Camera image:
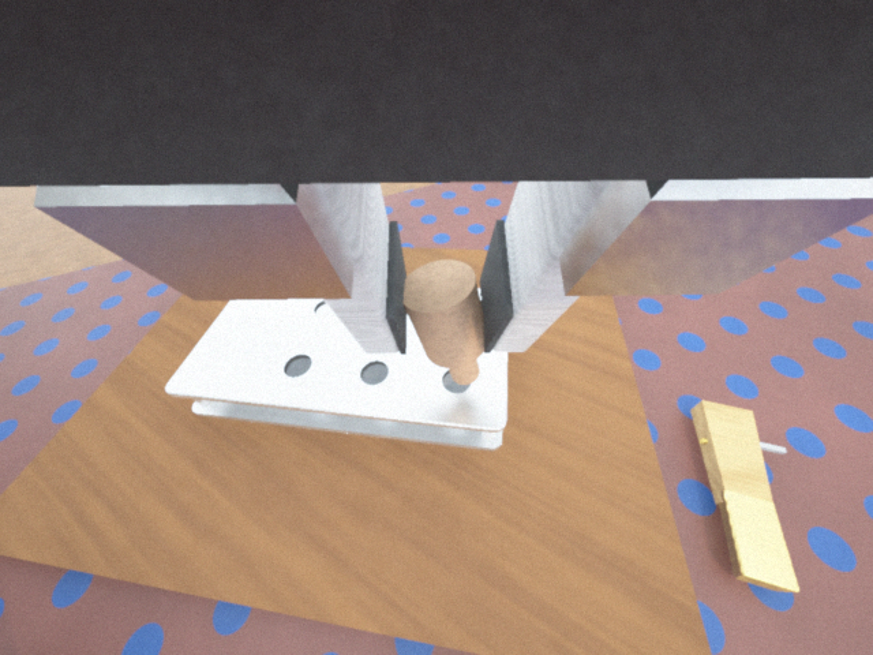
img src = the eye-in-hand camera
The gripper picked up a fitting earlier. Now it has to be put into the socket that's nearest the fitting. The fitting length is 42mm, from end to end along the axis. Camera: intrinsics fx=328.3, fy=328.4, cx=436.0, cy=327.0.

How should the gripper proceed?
Swing the fitting's upper end 10.7 degrees right and 2.0 degrees to the near side, pivoting on its tip. Move the fitting 3 mm left and 4 mm to the far side. Then slide it straight in.
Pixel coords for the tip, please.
[465, 373]
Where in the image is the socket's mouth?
[456, 380]
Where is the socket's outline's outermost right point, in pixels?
[471, 380]
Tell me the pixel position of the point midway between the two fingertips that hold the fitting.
[444, 316]
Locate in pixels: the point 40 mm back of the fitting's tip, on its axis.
[438, 289]
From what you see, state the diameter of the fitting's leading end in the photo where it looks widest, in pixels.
28 px
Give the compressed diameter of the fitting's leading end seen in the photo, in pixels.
23 px
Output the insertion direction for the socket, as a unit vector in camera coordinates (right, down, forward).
[0.06, 0.64, 0.76]
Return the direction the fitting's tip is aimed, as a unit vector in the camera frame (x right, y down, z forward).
[0.25, 0.66, 0.71]
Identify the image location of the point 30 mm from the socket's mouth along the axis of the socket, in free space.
[455, 331]
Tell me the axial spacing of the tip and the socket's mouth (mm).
11 mm
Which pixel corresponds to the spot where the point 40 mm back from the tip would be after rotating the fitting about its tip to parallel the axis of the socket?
[466, 290]
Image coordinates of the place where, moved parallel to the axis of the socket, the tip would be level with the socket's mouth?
[465, 389]
